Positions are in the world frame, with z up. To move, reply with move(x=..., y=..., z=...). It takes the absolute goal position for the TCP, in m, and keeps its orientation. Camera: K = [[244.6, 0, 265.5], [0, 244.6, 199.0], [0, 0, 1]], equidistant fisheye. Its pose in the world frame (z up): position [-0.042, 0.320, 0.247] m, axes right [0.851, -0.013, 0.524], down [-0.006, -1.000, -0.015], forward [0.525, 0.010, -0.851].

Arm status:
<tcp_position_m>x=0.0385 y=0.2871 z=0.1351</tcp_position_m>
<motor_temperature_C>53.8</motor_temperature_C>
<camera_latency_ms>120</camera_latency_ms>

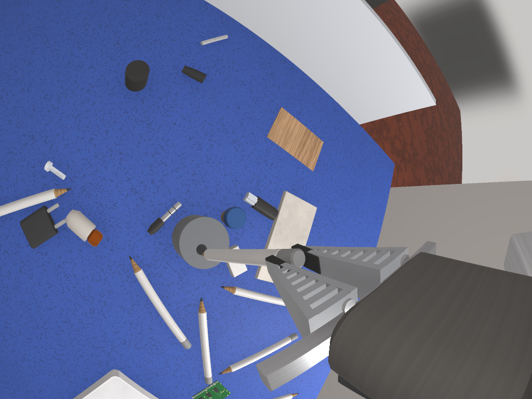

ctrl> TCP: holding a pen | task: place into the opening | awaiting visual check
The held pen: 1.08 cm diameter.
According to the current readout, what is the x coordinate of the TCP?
0.0385
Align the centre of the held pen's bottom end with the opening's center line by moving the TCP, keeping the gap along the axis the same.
move(x=0.0413, y=0.2898, z=0.1351)
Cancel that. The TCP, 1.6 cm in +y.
move(x=0.0385, y=0.3031, z=0.1351)
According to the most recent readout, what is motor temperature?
53.8 C
